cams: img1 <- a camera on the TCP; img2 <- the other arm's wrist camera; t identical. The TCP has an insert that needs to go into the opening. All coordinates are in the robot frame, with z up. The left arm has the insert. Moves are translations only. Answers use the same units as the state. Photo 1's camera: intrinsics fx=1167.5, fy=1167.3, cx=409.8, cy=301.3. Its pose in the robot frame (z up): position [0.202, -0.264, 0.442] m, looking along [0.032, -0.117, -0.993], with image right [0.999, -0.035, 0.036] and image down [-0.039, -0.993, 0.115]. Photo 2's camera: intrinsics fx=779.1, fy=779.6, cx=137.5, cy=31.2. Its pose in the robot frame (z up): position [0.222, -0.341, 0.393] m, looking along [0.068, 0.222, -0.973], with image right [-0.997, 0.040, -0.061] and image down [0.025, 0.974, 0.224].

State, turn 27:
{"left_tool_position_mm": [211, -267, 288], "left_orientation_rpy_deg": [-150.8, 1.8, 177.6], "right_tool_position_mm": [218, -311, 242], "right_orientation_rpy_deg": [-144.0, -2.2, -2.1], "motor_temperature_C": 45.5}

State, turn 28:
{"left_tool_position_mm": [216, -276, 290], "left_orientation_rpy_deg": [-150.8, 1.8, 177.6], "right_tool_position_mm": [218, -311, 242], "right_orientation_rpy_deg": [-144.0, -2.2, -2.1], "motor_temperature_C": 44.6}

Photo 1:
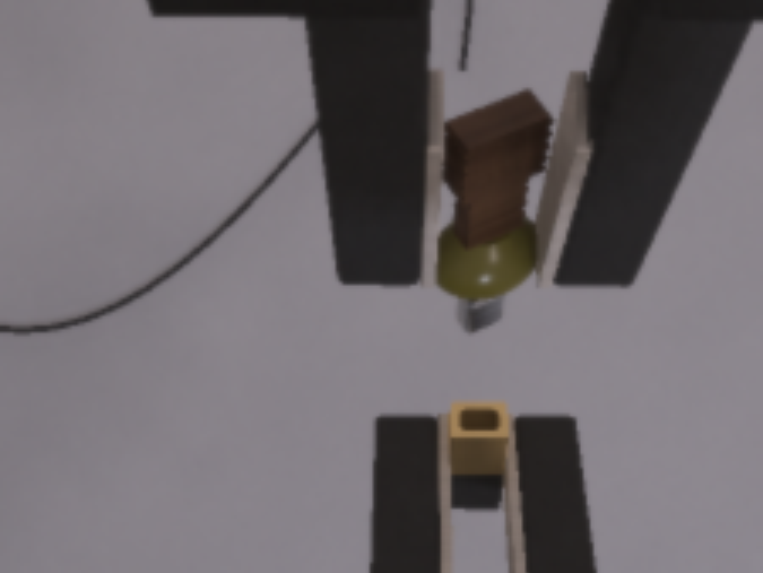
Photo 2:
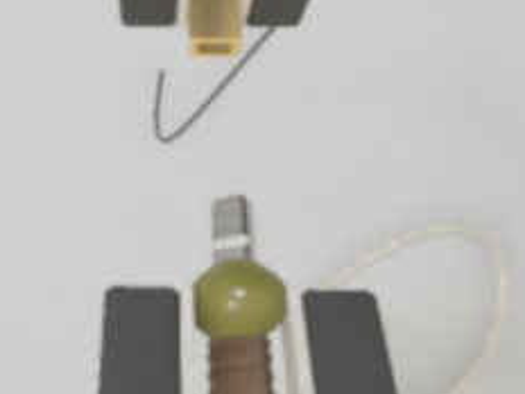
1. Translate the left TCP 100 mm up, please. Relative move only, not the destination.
[0, 0, 100]
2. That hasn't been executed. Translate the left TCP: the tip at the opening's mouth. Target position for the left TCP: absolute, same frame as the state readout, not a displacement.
[218, -295, 268]
